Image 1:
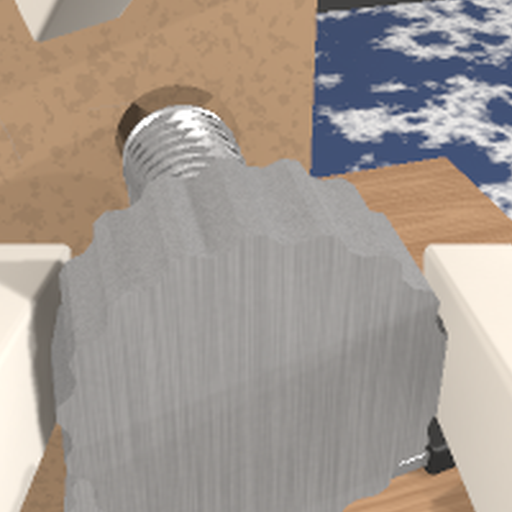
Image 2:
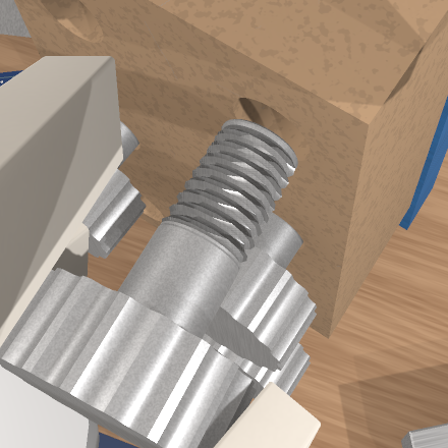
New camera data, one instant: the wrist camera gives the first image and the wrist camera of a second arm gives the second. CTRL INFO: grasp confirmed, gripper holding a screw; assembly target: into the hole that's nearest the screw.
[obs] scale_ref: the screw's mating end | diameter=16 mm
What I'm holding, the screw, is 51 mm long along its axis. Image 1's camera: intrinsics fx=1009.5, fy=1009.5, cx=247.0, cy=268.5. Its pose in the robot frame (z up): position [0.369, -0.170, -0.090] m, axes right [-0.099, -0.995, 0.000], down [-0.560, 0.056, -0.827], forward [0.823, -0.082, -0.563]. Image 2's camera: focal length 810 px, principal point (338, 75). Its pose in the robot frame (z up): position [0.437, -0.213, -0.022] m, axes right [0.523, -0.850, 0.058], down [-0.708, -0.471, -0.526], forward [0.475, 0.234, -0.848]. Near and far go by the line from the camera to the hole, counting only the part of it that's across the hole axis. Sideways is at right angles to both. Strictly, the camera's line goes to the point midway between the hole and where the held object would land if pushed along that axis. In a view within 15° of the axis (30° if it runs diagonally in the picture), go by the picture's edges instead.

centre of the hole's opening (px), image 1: (177, 142)
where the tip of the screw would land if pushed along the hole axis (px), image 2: (271, 131)
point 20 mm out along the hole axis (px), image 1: (184, 217)
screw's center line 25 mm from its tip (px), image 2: (190, 264)
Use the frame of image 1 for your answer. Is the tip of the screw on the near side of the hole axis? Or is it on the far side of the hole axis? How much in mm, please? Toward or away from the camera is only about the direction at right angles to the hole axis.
0.4 mm to the far side
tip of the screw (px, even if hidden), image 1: (179, 155)
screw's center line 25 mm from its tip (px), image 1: (212, 255)
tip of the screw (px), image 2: (261, 143)
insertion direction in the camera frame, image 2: [0.52, -0.71, 0.47]
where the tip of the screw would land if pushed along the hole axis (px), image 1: (178, 145)
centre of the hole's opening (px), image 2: (270, 130)
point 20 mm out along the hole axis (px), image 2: (205, 216)
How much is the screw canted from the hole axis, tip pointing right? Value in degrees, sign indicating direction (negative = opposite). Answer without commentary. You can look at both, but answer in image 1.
-6
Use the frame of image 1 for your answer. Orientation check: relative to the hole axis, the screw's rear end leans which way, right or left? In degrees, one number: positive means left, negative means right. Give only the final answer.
-6
